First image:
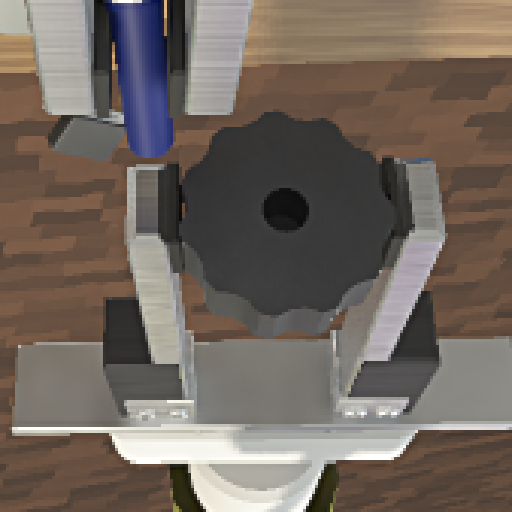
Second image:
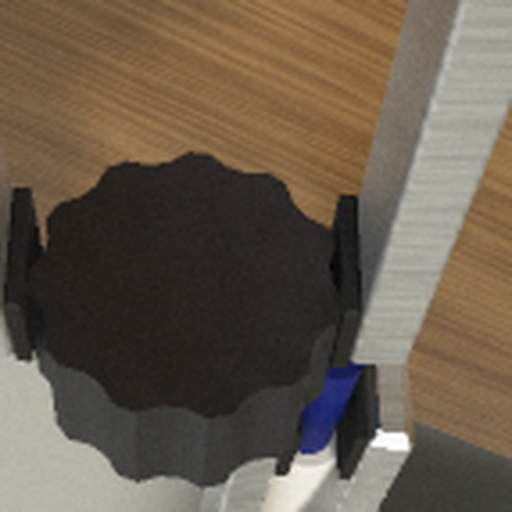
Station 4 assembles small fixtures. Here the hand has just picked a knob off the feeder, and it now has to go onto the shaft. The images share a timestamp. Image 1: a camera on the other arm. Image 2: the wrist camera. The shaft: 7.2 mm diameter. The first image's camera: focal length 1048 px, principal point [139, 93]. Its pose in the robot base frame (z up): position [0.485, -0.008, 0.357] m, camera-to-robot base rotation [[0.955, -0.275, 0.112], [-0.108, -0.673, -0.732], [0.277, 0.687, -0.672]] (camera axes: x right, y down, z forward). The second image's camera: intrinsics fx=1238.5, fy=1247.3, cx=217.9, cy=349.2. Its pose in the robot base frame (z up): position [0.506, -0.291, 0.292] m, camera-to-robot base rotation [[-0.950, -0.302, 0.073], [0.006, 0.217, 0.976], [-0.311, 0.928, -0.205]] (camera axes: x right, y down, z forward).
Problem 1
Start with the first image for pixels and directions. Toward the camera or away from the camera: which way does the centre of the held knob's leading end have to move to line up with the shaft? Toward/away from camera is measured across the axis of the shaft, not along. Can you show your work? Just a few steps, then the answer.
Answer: The first image: leading end at [285, 209], shaft at [150, 137]
The second image: leading end at [182, 356], shaft at [338, 353]
Let g be the gap along the axis, d the offset away from the first image's camera, and s the offset to the right in the first image
s ≈ 20.8 mm
In the first image it looks 13.9 mm out along the axis: 0.55 g - 0.83 d + 0.1 s = 13.9
In the second image it looks -6.9 mm out along the axis: 0.35 g + 0.87 d - 0.35 s = -6.9
Solving: g = 13.8 mm, d = -5.1 mm
Answer: Away
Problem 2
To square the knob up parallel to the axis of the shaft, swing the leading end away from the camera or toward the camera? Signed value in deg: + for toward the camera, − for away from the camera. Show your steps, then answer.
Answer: Leading end at [285, 209]
10 mm back along its center line: [281, 228]
If it were straight, that would be at [282, 239]
The difference has a component of 10.0 px away from the camera
At about 5.33 px/mm, that's 10.0 / 5.33 = 1.9 mm
Its back end leans asin(1.9 / 10) = 11° that way, so its leading end points toward the camera
Answer: -11
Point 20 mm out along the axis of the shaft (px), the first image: [158, 202]
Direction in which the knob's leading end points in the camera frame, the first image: [-0.06, -0.42, -0.91]
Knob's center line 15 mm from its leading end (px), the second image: [185, 287]
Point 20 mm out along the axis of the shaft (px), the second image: [360, 296]
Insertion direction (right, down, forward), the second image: [-0.03, 0.33, 0.94]
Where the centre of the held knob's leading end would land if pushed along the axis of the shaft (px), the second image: [182, 391]
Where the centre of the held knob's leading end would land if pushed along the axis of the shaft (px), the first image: [289, 165]
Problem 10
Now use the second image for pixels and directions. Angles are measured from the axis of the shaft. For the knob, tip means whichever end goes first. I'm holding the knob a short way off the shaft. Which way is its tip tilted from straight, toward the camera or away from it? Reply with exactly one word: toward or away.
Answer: toward
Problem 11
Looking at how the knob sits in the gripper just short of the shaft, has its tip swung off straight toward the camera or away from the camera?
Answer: Its tip has swung 11° toward the camera.
